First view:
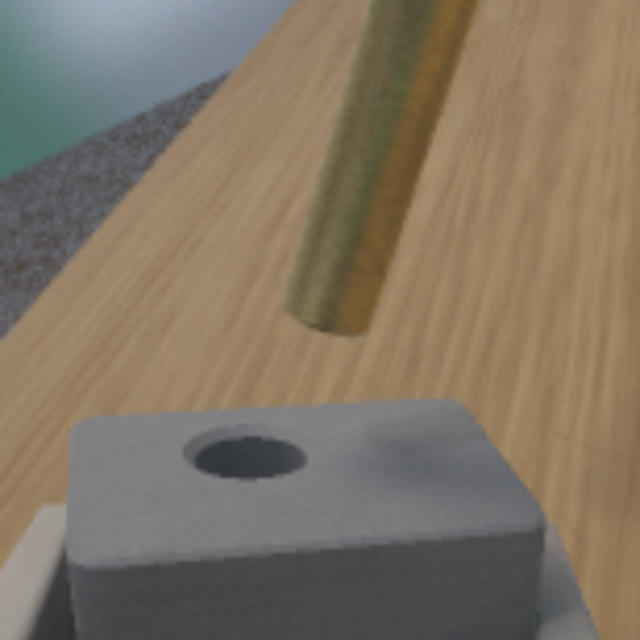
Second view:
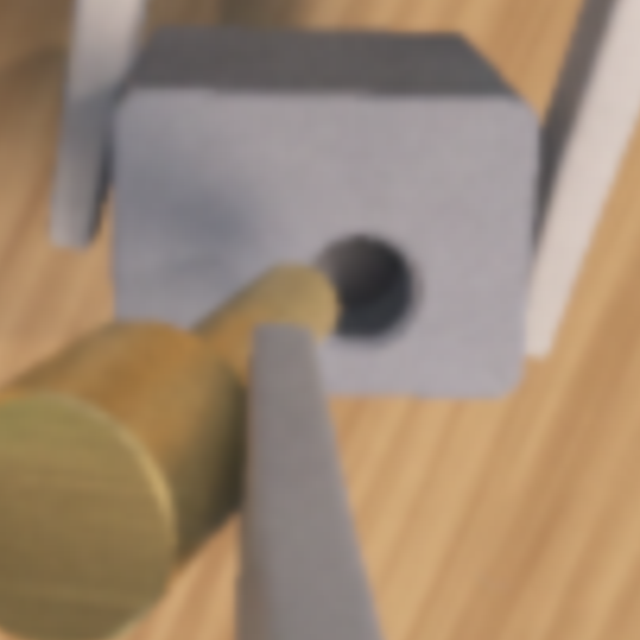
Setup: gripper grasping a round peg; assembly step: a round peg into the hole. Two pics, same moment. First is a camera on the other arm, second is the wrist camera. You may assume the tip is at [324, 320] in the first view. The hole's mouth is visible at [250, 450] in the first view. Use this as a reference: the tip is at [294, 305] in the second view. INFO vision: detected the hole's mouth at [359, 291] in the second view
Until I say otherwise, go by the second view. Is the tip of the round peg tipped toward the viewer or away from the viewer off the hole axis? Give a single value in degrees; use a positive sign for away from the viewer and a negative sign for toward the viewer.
5

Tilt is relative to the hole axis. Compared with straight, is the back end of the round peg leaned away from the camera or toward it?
Toward the camera

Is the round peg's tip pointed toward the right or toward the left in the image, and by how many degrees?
Toward the right, 16°

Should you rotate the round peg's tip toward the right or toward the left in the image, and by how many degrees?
Toward the left, 16°

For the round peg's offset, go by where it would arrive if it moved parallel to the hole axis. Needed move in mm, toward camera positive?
-3.7 mm

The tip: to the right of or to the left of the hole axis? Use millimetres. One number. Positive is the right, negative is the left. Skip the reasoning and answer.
-6.7

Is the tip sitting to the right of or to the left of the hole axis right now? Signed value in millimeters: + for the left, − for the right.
6.7
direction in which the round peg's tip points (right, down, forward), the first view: [-0.33, 0.84, 0.42]
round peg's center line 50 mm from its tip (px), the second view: [106, 468]
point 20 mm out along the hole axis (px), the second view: [372, 348]
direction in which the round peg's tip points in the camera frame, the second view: [0.27, -0.25, 0.93]
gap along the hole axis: 14.3 mm
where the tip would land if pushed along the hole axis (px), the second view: [291, 267]
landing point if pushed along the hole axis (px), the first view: [324, 455]
